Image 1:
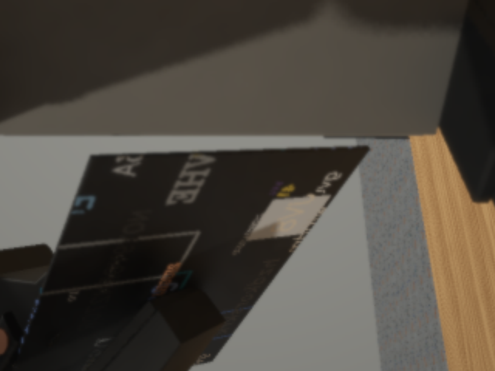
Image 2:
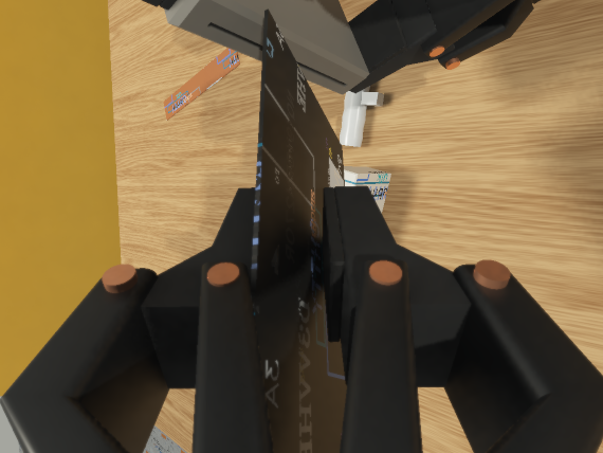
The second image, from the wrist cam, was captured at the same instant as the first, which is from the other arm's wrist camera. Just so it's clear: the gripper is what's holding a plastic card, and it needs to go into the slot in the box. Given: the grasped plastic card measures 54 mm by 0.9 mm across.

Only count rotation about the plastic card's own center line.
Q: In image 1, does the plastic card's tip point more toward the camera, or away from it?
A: Toward
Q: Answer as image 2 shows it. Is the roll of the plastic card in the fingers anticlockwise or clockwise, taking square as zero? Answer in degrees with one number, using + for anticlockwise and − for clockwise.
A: 21.9
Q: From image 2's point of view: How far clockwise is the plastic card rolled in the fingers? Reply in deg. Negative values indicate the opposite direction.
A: -21.9
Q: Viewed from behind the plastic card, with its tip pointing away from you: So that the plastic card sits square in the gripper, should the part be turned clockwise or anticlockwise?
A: Clockwise
